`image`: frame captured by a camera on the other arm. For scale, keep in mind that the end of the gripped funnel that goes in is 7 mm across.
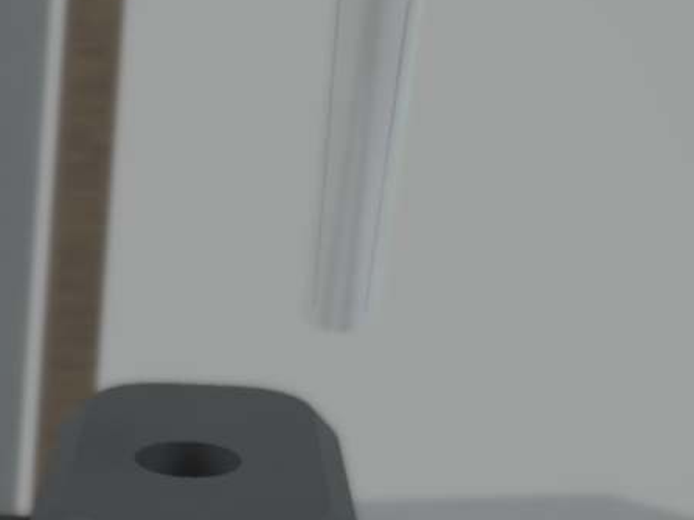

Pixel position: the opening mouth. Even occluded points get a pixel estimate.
[188, 458]
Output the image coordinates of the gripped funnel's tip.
[338, 316]
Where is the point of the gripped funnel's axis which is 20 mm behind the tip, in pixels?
[367, 58]
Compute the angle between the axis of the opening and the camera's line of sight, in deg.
71°
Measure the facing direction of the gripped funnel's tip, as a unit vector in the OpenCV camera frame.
[-0.06, 0.90, 0.44]
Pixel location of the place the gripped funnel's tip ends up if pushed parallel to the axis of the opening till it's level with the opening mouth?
[328, 468]
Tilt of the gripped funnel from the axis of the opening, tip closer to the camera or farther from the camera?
farther
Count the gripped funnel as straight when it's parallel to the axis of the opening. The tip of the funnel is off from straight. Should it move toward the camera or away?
toward
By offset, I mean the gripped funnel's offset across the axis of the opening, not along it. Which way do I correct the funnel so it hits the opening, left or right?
left
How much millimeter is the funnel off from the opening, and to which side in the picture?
10.9 mm to the right
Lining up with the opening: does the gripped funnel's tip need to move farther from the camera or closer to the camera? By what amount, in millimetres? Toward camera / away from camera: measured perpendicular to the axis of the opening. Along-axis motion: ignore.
farther, 0.2 mm
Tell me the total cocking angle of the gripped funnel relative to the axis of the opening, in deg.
11°
